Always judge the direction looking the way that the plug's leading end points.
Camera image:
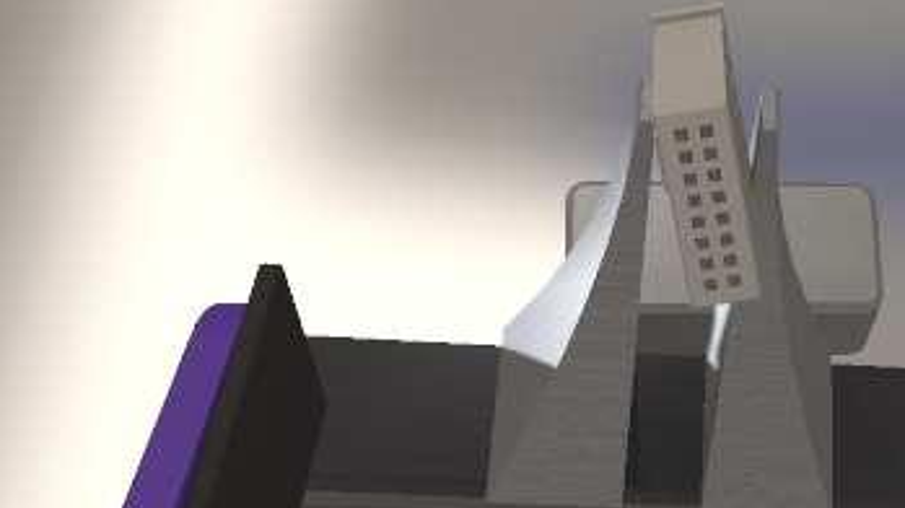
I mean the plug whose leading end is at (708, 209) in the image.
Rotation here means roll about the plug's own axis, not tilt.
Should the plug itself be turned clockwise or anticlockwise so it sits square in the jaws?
anticlockwise
